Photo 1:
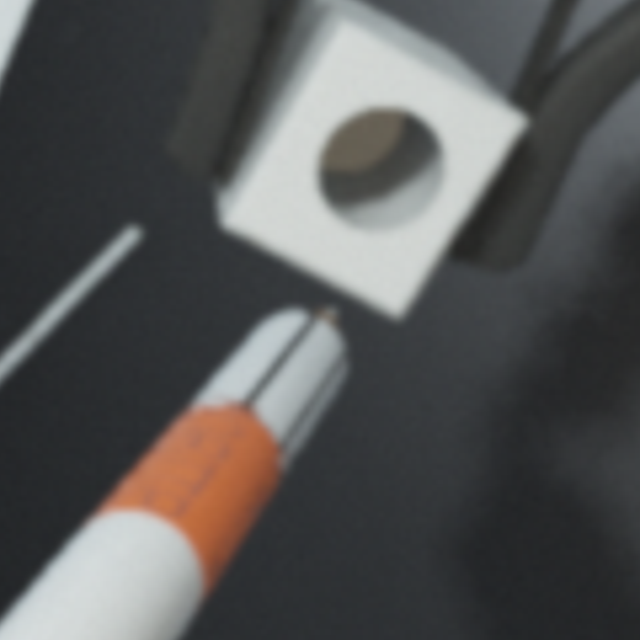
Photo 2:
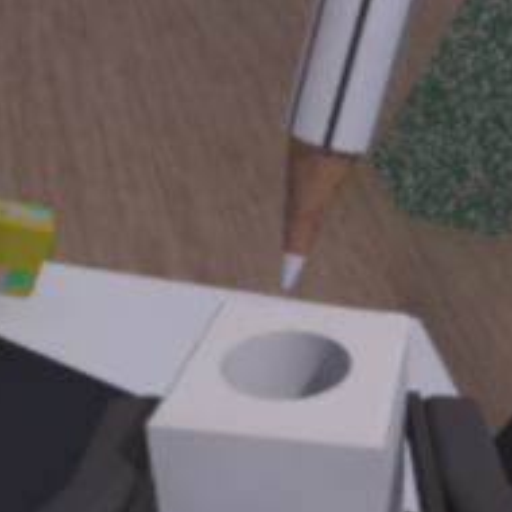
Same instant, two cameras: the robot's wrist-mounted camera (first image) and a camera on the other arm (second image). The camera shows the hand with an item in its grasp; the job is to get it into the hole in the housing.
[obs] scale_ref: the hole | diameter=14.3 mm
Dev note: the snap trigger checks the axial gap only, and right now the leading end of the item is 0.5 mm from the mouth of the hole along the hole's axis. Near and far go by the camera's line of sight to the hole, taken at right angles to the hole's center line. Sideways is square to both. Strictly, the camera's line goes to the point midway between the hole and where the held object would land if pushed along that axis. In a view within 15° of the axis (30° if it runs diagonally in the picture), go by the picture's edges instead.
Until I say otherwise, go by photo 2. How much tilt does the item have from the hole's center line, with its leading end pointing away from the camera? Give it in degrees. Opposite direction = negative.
-3
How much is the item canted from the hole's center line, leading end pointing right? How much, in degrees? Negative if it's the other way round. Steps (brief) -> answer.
Leading end at (285, 287)
30 mm back along its center line: (350, 48)
If it were straight, that would be at (275, 42)
The difference has a component of 75.4 px right
At about 9.04 px/mm, that's 75.4 / 9.04 = 8.3 mm
Its tail end leans asin(8.3 / 30) = 16° that way, so its leading end points left
Answer: -16
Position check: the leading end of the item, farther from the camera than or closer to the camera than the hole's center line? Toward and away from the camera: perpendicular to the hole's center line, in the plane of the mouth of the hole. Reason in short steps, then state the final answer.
Photo 2: leading end at (285, 287), hole at (286, 363)
Photo 1: leading end at (331, 314), hole at (380, 170)
Let g be the gap along the axis, d the offset away from photo 2's camera, and s the offset to the right in photo 2
s ≈ 0.3 mm
In photo 2 it looks 9.5 mm out along the axis: 0.85 g + 0.52 d = 9.5
In photo 1 it looks -13.1 mm across the axis (right is positive): -0.75 d - 0.67 s = -13.1
Solving: g = 0.7 mm, d = 17.2 mm
Answer: Farther
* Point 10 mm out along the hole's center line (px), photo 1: (392, 189)
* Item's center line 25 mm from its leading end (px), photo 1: (286, 374)
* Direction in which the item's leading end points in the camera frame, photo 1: [0.38, -0.33, 0.86]
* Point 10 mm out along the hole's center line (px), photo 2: (282, 280)
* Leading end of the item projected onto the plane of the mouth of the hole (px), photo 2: (285, 290)
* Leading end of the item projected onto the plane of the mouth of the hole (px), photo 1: (331, 313)
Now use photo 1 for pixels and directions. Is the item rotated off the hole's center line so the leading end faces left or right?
Right
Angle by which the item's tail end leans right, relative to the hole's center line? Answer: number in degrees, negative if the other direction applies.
-14
